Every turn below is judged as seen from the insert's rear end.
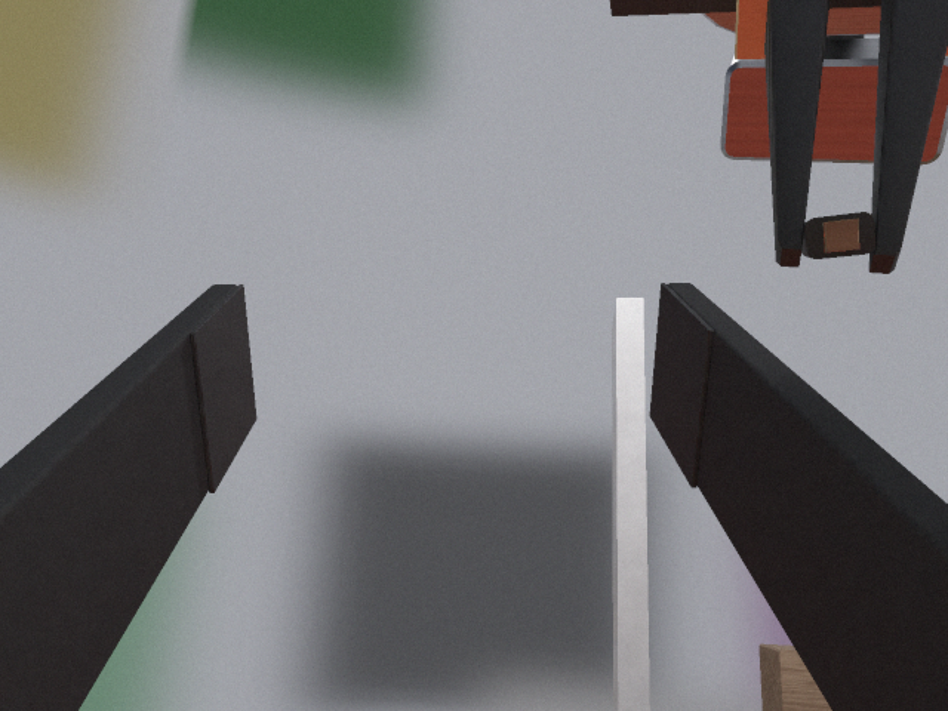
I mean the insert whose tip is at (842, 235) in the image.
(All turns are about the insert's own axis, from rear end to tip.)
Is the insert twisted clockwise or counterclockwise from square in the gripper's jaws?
clockwise
